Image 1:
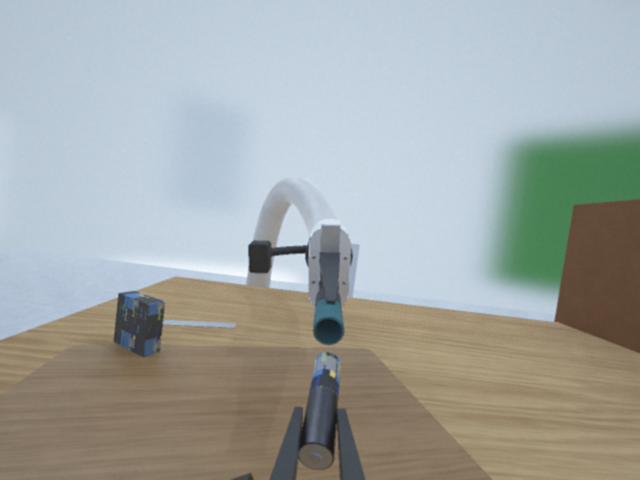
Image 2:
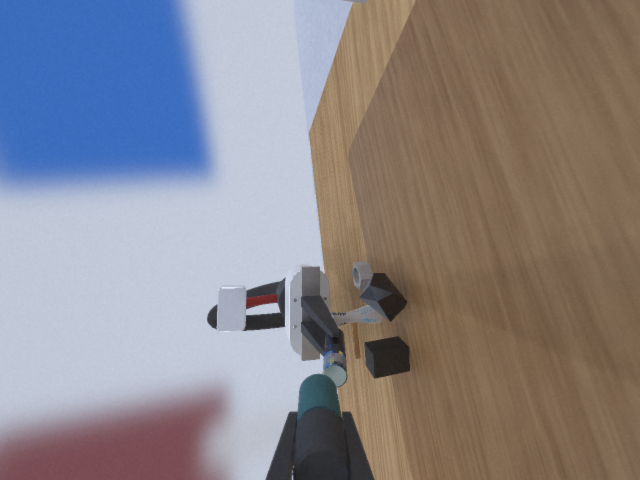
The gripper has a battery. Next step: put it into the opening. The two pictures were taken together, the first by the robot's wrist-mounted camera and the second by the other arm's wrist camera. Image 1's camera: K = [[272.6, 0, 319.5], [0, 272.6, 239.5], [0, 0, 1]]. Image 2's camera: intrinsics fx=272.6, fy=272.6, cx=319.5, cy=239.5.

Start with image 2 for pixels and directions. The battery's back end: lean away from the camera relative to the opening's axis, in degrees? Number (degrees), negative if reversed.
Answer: -5
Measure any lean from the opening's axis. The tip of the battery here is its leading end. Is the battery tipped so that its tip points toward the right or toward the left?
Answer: Its tip points toward the left.
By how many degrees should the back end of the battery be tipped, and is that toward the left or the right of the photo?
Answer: 5°, toward the left.
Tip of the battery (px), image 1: (327, 362)
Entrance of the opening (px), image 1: (328, 331)
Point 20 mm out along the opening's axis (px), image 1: (328, 346)
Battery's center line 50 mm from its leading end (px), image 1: (319, 428)
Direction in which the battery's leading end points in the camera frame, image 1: [0.12, -0.28, 0.95]
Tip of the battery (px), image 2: (334, 376)
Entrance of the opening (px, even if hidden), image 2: (318, 392)
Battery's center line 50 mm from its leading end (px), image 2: (334, 343)
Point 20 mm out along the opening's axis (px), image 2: (317, 377)
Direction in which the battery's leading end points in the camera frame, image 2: [-0.05, 0.10, -0.99]
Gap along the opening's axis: 20.3 mm
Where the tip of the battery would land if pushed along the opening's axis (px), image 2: (337, 391)
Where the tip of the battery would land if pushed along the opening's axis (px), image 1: (327, 346)
